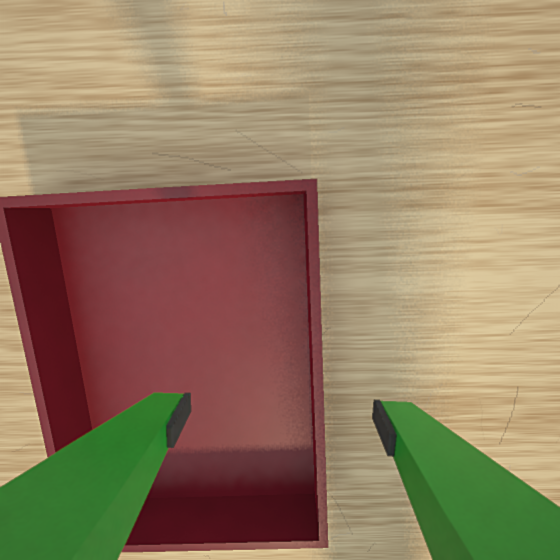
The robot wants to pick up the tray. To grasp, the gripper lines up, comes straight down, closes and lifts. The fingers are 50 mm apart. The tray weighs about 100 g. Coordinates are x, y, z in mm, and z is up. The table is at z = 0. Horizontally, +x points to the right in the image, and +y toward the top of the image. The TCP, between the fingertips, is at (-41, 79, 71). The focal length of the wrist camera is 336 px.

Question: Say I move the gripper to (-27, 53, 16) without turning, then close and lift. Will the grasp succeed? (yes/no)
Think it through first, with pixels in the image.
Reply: Open fingertips: (258, 388) and (369, 392)
Their height above the table: 16 mm
Way in: clear.
The fingers overlap it by 13 mm from their tips.
Width at the pads: 3 mm
Once gripped, the pads press on it head-on.
Weight: about 100 g
Center of mass: (190, 368), 59 mm horizontally from the middle of where it's gripped
The pads can hold that.
Answer: yes

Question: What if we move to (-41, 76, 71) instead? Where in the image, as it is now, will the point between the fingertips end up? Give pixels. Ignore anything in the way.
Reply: (281, 416)
